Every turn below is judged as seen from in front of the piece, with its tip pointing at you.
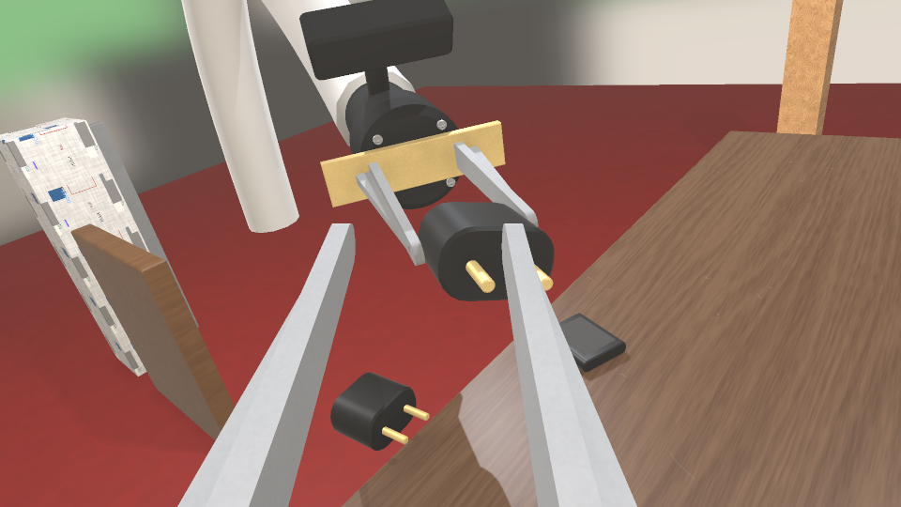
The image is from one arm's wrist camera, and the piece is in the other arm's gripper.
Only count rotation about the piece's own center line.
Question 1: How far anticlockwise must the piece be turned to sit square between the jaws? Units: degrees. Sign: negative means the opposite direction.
15.5
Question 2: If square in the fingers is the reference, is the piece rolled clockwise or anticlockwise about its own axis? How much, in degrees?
clockwise, 15.5 degrees
